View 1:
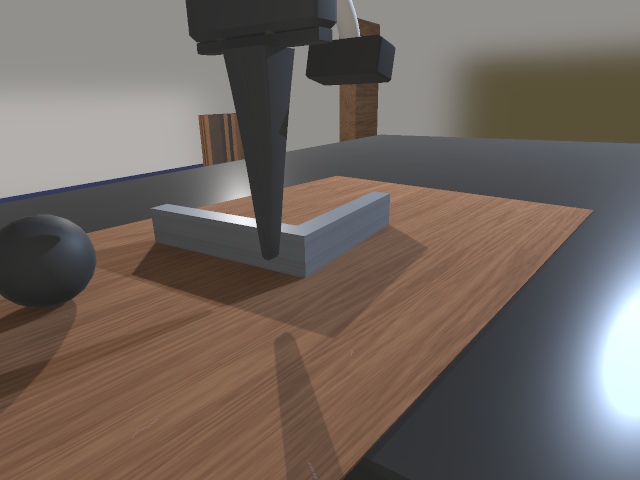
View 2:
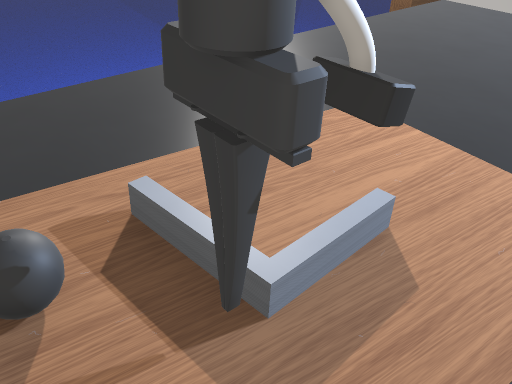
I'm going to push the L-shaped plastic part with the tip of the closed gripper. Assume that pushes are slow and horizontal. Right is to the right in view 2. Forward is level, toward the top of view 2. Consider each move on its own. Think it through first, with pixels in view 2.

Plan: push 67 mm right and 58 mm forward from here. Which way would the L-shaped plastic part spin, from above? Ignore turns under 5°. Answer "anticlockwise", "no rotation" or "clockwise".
Center of mass: (261, 239)
Path: (230, 307) to (332, 248)
Looking along the push, its line passes 43 mm right of the center of mass.
Pushing on the right turns it counterclockwise.
Answer: anticlockwise

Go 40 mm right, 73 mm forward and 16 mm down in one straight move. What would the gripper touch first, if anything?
Path of the gripper's tip: (230, 307) to (289, 250)
Height above the table: 21 mm to 5 mm
After 22 mm, a finger hits the L-shaped plastic part at (251, 269).
Answer: The L-shaped plastic part

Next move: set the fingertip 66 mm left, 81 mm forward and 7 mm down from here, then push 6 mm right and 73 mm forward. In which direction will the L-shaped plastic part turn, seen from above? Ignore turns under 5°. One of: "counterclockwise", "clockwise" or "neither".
Center of mass: (261, 239)
Path: (144, 229) to (167, 177)
Looking along the push, its line passes 86 mm left of the center of mass.
Pushing on the left turns it clockwise.
Answer: clockwise

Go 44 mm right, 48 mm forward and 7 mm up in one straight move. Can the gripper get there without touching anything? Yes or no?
Path of the gripper's tip: (230, 307) to (300, 248)
Height above the table: 21 mm to 29 mm
After 21 mm, a finger hits the L-shaped plastic part at (257, 274).
Answer: No

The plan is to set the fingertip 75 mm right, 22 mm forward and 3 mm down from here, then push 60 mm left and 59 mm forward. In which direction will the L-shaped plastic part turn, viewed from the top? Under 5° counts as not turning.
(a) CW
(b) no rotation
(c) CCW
Center of mass: (261, 239)
Path: (351, 289) to (256, 228)
Looking along the push, its line passes 2 mm right of the center of mass.
That leaves almost no lever to turn it.
Answer: b

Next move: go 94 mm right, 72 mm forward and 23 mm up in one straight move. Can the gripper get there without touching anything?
Path of the gripper's tip: (230, 307) to (372, 210)
Height above the table: 21 mm to 45 mm
After 21 mm, a finger hits the L-shaped plastic part at (262, 277).
Answer: No
